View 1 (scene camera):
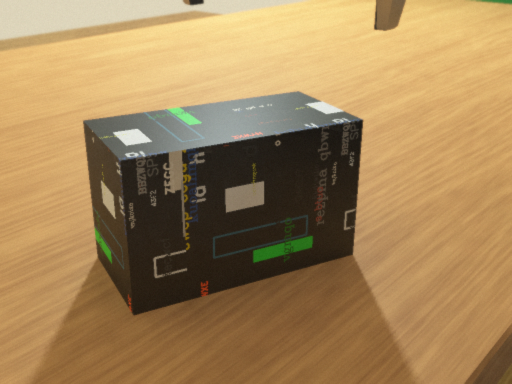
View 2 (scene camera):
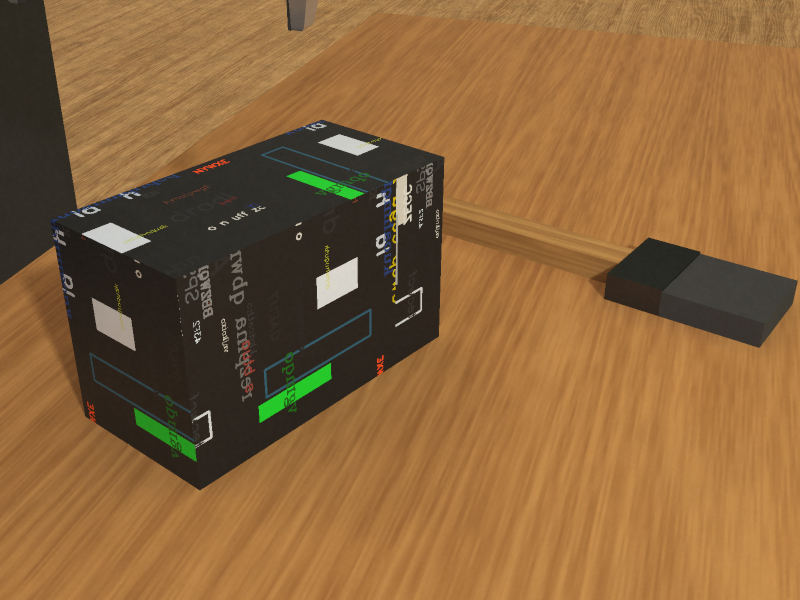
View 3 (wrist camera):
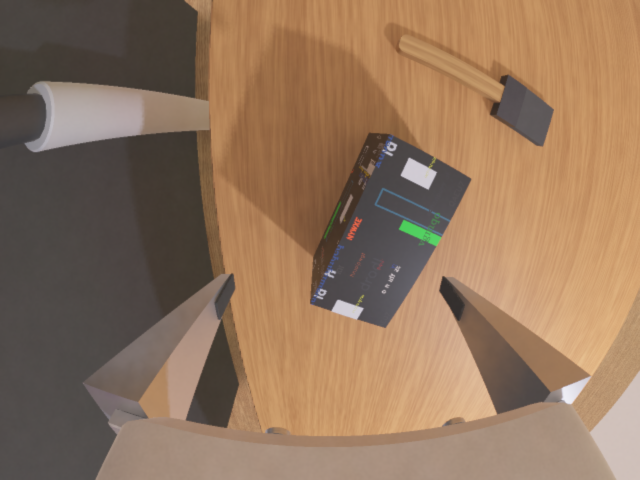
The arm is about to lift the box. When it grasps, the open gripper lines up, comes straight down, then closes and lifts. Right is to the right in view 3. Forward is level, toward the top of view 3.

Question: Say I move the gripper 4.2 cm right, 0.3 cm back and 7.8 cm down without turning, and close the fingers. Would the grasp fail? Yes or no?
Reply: No

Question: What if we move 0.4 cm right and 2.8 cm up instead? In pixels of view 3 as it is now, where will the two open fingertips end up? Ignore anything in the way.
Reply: (227, 314) and (470, 314)

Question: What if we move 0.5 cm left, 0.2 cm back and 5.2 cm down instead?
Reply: (249, 244) and (404, 247)
